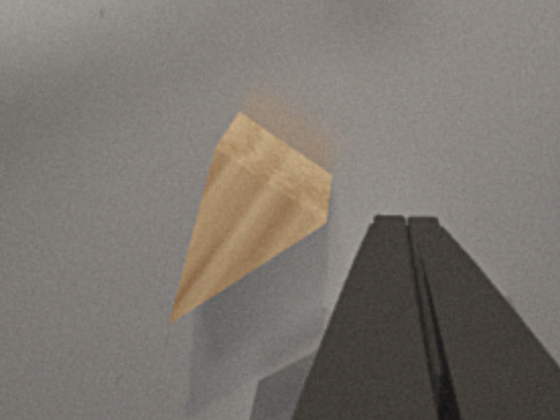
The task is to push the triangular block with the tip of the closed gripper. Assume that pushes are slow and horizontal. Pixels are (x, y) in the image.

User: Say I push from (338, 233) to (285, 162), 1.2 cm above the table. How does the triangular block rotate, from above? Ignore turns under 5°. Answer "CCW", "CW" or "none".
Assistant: CCW
